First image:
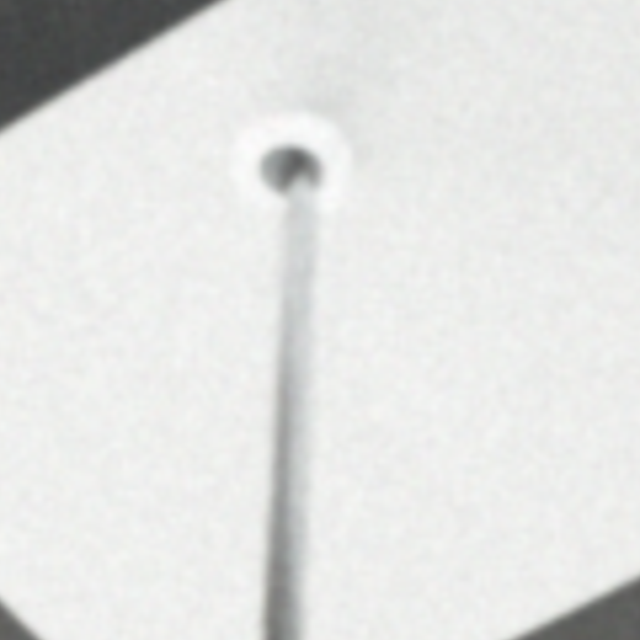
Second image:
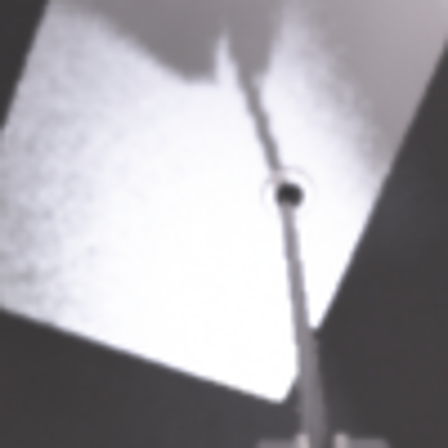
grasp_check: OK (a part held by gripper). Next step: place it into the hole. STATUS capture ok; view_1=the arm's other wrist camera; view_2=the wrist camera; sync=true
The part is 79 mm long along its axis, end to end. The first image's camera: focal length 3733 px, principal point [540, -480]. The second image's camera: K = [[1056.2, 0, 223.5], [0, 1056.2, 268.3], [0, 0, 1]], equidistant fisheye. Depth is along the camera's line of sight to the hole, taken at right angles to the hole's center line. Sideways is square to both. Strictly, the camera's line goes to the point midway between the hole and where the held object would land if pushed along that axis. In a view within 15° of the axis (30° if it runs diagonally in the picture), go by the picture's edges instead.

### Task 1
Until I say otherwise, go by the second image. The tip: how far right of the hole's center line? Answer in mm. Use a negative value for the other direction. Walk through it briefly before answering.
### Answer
Tip at [286, 201], hole at [289, 196]
Gap along the axis ≈ 0.2 mm
Pushed straight in, it lands at [285, 200]
Its miss has a component of 4.7 px left
Scale that way ≈ 8.66 px/mm
Offset = 4.7 / 8.66 = 0.5 mm
Answer: -0.5
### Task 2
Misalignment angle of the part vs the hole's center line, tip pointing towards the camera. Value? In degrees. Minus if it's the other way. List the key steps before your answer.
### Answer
If it were straight, the part would be seen about 20° from end-on
It's seen about 25° from end-on
Its back end leans 25 - 20 = 5° farther from the camera, so its tip points closer to the camera
Answer: 5
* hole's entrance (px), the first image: [291, 171]
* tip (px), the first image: [301, 171]
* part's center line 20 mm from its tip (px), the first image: [291, 418]
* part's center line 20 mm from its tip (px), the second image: [296, 286]
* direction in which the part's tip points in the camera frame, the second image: [0.00, -0.48, 0.88]
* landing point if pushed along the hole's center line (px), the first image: [302, 169]
